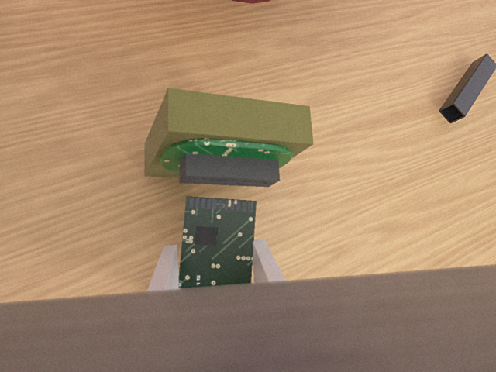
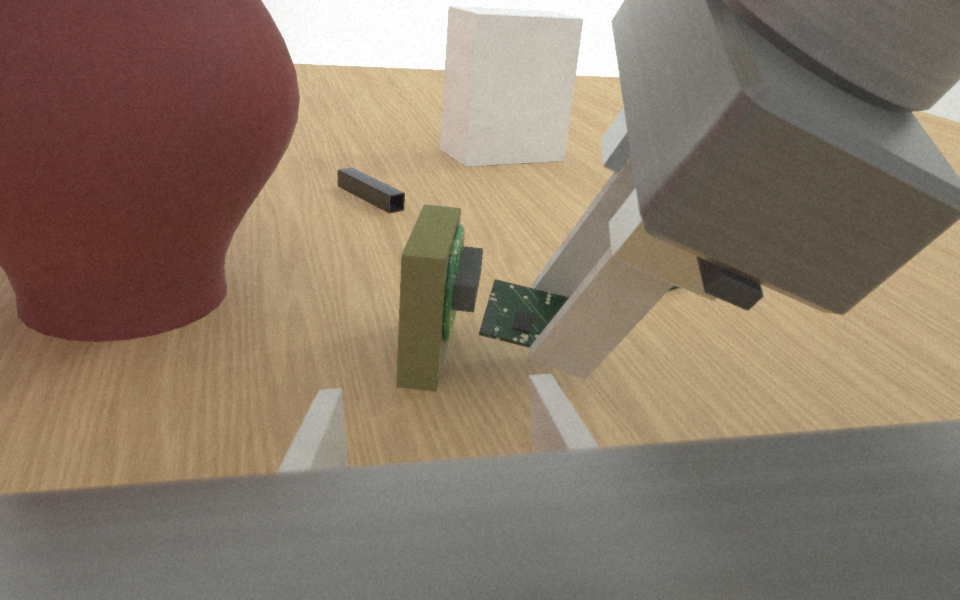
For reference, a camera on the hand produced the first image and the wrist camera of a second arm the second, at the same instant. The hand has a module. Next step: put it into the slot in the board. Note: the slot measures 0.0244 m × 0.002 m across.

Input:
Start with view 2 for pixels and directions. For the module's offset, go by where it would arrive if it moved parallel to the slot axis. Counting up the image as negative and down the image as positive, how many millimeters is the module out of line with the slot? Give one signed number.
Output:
+8.7 mm
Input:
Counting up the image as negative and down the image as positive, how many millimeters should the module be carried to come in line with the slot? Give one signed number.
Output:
-8.7 mm
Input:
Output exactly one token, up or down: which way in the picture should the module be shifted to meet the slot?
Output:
up
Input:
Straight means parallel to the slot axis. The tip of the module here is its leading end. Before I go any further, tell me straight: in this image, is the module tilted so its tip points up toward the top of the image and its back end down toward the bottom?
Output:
Yes
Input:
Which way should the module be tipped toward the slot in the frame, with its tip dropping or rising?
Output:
dropping
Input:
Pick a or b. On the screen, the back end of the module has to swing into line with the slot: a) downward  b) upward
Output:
b
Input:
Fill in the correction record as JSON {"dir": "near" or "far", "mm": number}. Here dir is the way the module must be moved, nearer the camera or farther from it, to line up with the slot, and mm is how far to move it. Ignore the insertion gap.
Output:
{"dir": "near", "mm": 4.2}
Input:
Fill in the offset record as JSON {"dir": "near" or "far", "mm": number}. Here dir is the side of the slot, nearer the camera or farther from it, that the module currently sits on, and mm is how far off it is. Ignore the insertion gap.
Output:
{"dir": "far", "mm": 4.2}
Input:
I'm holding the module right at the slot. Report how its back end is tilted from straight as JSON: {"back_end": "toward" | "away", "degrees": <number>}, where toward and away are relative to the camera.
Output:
{"back_end": "toward", "degrees": 2}
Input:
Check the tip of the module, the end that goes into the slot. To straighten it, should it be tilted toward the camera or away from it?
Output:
Toward the camera
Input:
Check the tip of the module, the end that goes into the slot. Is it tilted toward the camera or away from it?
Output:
Away from it
